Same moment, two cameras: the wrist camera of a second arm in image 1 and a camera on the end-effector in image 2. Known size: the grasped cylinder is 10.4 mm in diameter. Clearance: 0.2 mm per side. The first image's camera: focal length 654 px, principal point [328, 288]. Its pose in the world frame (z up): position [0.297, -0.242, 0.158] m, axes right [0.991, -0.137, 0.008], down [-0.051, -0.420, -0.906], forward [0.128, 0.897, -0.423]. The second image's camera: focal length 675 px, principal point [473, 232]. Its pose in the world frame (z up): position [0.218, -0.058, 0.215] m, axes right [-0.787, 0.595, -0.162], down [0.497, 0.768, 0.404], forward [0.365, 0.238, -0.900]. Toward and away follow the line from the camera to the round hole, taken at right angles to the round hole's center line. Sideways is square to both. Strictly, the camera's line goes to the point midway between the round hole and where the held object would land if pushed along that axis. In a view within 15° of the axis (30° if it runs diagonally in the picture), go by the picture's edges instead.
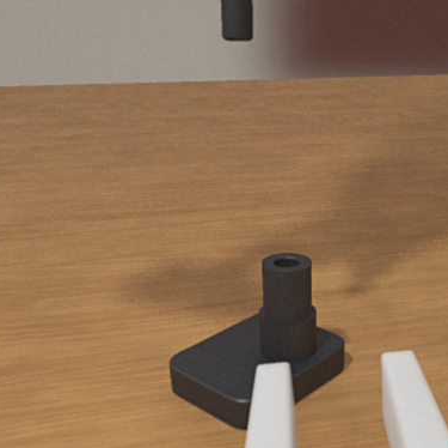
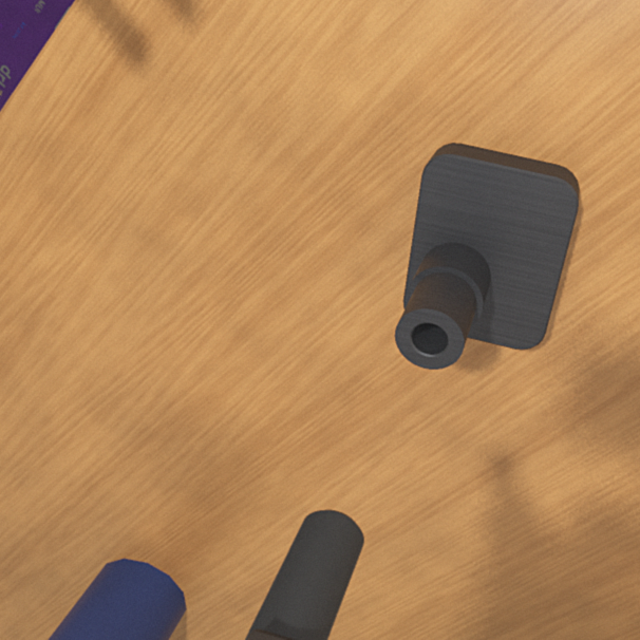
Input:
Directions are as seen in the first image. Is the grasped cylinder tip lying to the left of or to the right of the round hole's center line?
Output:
Left
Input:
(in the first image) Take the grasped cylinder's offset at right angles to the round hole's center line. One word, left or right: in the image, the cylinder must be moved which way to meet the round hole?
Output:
right
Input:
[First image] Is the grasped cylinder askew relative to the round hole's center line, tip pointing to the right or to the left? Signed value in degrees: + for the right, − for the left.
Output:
-1
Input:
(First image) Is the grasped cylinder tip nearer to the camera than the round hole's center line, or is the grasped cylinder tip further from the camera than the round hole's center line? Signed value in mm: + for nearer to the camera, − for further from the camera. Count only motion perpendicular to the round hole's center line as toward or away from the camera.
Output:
13.9
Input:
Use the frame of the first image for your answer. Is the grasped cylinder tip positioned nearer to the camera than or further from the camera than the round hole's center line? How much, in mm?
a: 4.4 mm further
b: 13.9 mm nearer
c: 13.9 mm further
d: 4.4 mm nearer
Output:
b
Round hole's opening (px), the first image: [286, 262]
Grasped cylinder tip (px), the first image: [237, 40]
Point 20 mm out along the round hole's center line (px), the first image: [285, 215]
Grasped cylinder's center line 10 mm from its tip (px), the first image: [236, 7]
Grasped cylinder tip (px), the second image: [335, 528]
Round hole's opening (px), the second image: [429, 339]
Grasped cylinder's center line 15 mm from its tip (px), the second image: [297, 615]
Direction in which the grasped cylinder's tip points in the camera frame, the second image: [0.17, -0.43, 0.89]
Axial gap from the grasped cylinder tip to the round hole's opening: 85.5 mm
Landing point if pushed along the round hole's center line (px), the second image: [443, 279]
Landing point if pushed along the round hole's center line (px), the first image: [248, 277]
